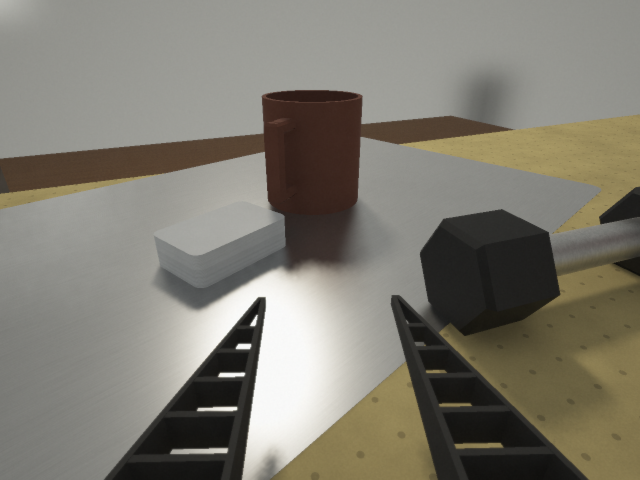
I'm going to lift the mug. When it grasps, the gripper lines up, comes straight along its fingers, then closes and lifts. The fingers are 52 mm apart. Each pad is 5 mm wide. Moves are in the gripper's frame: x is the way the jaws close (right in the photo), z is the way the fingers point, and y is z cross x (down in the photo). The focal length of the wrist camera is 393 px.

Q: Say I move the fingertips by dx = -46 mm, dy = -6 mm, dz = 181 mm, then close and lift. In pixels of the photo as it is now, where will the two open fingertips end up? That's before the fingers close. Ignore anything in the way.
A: (231, 163) and (295, 163)

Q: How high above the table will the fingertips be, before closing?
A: 46 mm

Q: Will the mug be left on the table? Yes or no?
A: No
